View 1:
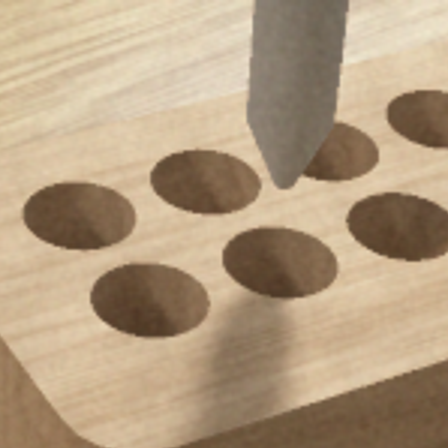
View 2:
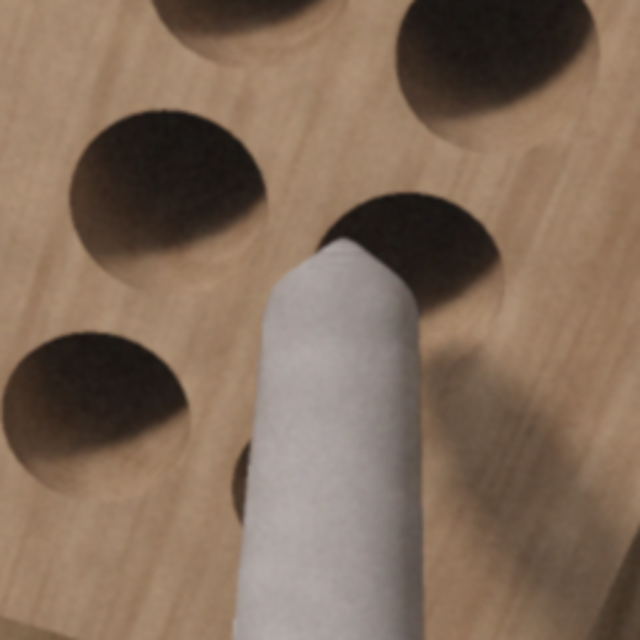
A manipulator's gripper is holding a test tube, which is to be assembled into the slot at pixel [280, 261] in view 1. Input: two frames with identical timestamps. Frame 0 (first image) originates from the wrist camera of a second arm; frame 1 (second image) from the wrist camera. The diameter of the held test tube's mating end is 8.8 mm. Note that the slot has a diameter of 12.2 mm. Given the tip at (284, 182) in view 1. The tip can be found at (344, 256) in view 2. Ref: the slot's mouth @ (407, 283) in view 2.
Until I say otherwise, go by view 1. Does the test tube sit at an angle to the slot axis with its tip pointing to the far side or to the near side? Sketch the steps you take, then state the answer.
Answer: If it were straight, the test tube would be seen about 57° from end-on
It's seen about 52° from end-on
Its rear end leans 57 - 52 = 5° to the near side, so its tip points to the far side
So: far side

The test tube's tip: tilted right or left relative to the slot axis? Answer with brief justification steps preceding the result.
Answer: Tip at (284, 182)
10 mm back along its center line: (292, 99)
If it were straight, that would be at (299, 95)
The difference has a component of 6.1 px left
At about 10.14 px/mm, that's 6.1 / 10.14 = 0.6 mm
Its rear end leans asin(0.6 / 10) = 3° that way, so its tip points right
So: right

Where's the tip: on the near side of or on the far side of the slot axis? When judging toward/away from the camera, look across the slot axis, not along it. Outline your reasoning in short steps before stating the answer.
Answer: View 1: tip at (284, 182), slot at (280, 261)
View 2: tip at (344, 256), slot at (407, 283)
Let g be the gap along the axis, d the offset away from view 1's camera, and s the offset to the right in view 1
s ≈ -0.9 mm
In view 1 it looks 7.8 mm out along the axis: 0.81 g + 0.58 d = 7.8
In view 2 it looks -1.7 mm out along the axis: 0.39 g - 0.78 d - 0.48 s = -1.7
Solving: g = 5.6 mm, d = 5.6 mm
So: far side

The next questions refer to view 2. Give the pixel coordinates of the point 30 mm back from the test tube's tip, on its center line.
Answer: (332, 553)

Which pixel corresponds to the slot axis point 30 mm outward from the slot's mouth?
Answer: (411, 516)

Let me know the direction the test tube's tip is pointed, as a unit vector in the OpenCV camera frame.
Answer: [0.01, -0.55, 0.83]

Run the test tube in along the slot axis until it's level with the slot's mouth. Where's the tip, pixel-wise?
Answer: (345, 221)

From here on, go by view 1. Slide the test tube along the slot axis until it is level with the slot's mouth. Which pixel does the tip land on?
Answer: (276, 229)
